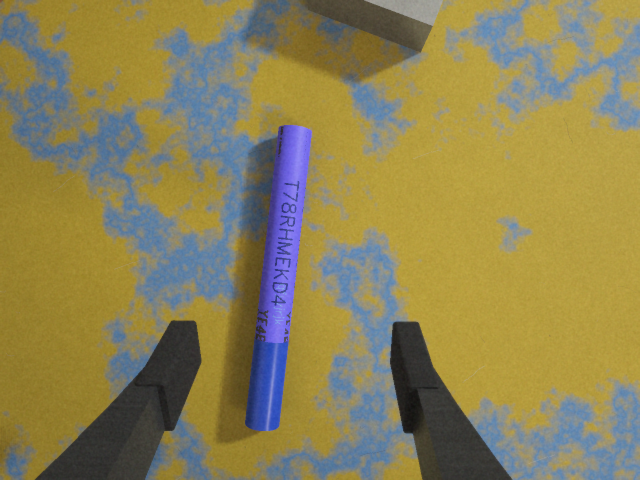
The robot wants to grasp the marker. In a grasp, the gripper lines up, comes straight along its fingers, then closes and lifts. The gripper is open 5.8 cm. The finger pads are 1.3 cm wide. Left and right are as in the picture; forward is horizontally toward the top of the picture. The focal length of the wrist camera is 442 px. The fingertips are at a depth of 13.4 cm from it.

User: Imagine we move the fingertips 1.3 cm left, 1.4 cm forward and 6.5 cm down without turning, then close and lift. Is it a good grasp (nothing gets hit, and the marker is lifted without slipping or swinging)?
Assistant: No
